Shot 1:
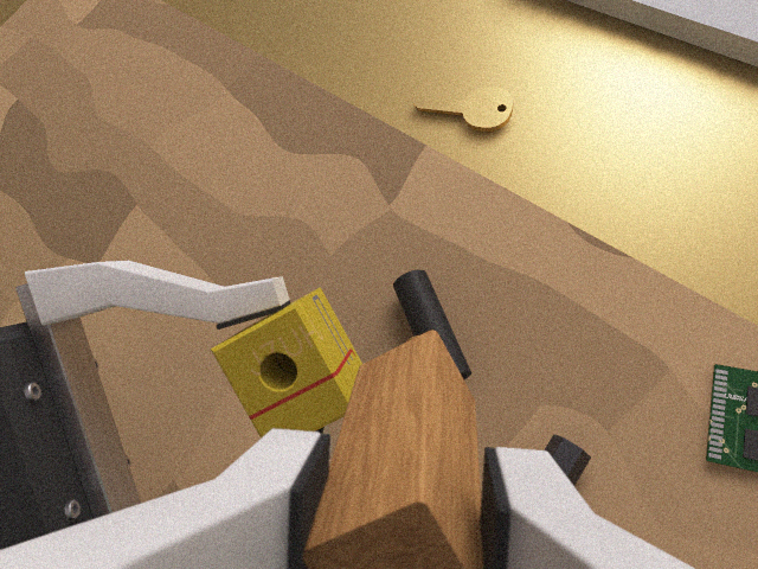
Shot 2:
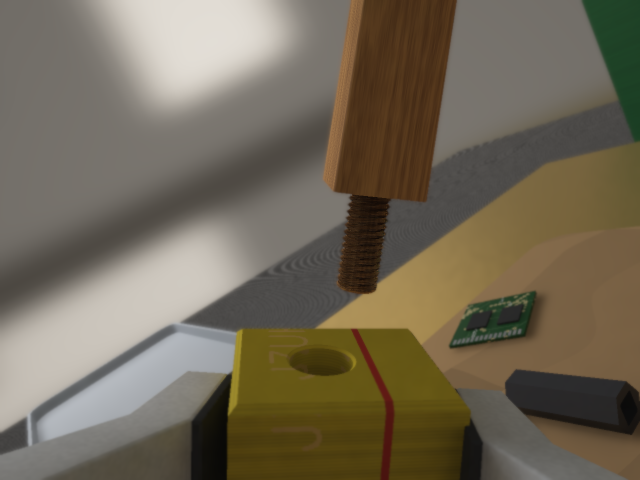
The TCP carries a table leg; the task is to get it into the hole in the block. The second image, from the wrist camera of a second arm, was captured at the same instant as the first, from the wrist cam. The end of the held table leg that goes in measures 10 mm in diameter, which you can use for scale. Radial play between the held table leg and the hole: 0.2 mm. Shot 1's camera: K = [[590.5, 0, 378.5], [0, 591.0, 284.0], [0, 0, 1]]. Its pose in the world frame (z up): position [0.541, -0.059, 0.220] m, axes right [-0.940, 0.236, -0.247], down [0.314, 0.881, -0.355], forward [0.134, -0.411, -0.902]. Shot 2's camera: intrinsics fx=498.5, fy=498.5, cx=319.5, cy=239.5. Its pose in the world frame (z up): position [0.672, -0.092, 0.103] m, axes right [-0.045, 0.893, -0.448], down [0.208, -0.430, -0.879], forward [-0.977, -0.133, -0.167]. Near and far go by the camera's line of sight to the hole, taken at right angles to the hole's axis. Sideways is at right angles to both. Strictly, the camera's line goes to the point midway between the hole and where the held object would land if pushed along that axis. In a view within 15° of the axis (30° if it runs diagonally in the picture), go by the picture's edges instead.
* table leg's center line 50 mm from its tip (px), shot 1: [410, 440]
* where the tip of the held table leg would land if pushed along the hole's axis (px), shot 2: [356, 289]
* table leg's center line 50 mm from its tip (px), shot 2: [390, 68]
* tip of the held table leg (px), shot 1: [420, 352]
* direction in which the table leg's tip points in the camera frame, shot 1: [0.10, -0.21, 0.97]
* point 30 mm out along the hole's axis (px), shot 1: [242, 407]
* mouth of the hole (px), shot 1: [278, 371]
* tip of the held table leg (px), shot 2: [356, 287]
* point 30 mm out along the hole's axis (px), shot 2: [331, 175]
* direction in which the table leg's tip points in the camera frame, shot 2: [-0.13, 0.96, 0.24]
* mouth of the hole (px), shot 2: [321, 359]
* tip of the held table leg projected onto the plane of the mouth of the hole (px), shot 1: [420, 352]

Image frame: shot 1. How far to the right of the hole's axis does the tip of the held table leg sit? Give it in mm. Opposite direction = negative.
30.3

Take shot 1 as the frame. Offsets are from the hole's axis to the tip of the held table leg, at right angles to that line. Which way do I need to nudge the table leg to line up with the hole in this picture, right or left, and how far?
Left, 30.3 mm

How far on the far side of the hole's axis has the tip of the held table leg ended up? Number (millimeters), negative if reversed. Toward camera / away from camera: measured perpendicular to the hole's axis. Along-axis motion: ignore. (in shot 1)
-25.2

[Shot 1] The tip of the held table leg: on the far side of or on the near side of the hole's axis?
near side

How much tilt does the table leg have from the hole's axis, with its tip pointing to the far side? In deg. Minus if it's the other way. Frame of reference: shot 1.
-4

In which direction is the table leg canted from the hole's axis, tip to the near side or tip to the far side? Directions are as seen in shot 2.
far side

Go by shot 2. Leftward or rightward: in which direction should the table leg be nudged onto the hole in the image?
Leftward

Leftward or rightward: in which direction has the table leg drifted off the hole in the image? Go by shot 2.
Rightward
